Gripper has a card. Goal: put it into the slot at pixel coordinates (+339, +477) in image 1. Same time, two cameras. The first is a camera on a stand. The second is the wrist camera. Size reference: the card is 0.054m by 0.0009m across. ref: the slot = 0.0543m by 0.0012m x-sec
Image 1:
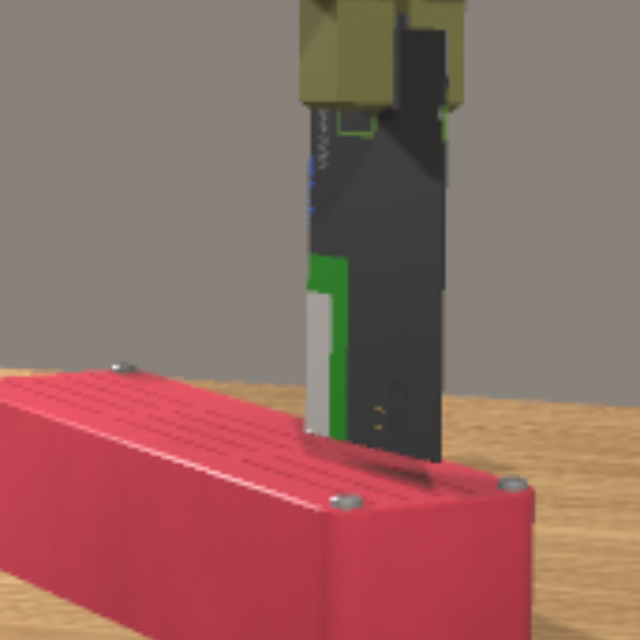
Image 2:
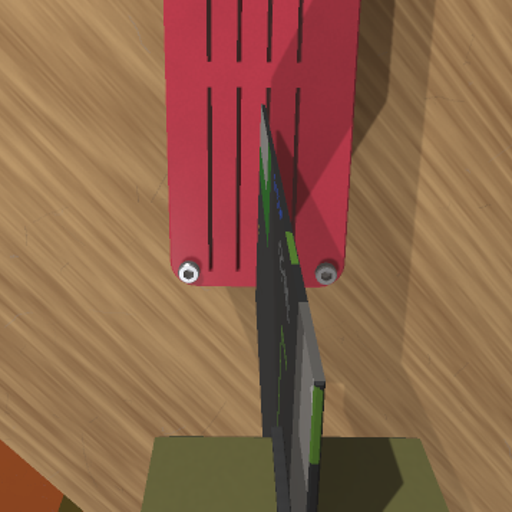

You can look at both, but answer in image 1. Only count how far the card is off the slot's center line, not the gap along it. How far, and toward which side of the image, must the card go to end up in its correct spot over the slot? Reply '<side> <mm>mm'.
left 6mm

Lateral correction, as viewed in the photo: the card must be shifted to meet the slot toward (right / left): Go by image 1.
Left

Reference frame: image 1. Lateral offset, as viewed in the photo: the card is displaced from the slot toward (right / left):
Right

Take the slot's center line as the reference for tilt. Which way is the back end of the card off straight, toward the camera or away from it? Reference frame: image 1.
Away from the camera, by 2.4°.
